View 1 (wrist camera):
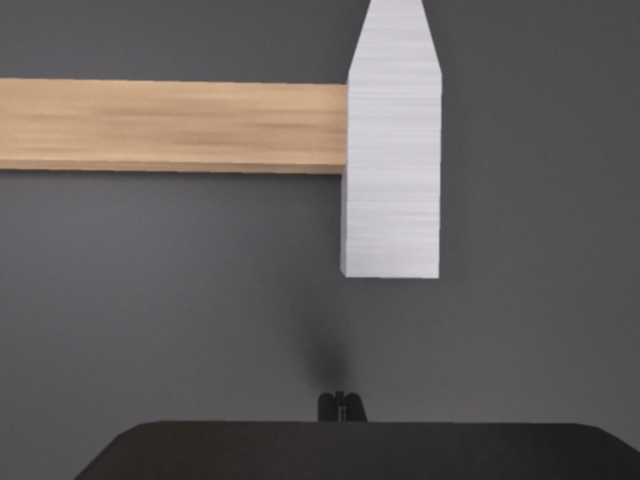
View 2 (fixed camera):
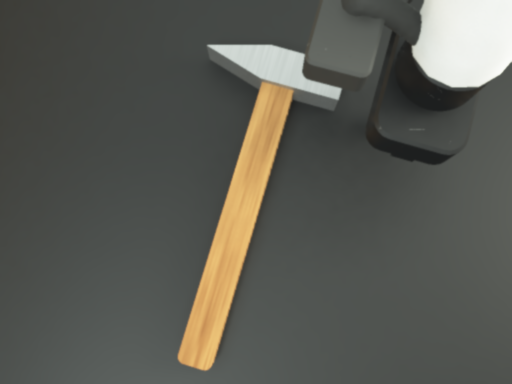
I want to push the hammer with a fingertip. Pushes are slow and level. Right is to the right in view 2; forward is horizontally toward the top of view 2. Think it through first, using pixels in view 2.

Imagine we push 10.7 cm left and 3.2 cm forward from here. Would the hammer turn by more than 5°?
Center of mass: (281, 91)
Path: (392, 124) to (255, 86)
The line of the push goes through the center of mass.
That leaves almost no lever to turn it.
Answer: No
